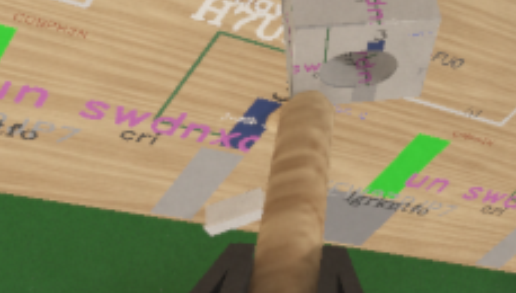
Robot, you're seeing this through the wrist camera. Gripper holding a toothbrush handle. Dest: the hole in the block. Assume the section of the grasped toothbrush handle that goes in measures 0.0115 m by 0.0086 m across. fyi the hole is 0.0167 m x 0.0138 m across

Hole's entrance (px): x=358, y=69
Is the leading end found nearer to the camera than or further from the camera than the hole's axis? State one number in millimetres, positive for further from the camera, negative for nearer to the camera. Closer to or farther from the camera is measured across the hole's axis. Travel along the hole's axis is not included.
7.0
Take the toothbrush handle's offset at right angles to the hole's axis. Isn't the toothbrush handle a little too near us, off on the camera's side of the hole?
No
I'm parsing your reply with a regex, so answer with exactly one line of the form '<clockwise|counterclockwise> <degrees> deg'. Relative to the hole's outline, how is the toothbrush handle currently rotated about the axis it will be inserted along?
counterclockwise 22 deg
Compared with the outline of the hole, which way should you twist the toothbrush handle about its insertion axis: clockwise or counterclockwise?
Twist it clockwise.
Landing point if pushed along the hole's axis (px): x=308, y=95
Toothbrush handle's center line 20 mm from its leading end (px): x=299, y=170
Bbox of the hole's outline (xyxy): [319, 50, 397, 88]
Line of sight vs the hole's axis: 58°
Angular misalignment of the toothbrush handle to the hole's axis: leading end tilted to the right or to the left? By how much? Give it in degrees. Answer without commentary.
8° right
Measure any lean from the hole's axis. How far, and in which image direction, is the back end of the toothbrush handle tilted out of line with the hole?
8° to the left
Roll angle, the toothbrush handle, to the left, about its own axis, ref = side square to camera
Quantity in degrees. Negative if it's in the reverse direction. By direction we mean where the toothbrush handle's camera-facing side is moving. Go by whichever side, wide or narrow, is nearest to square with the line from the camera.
25
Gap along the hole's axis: 1.1 mm
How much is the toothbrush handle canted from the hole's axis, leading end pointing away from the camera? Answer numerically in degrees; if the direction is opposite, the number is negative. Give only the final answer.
19
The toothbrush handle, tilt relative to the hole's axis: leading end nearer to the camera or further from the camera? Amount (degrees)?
19° further
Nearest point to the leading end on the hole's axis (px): x=359, y=74
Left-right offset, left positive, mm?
11.1 mm
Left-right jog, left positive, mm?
-11.1 mm
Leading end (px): x=309, y=100
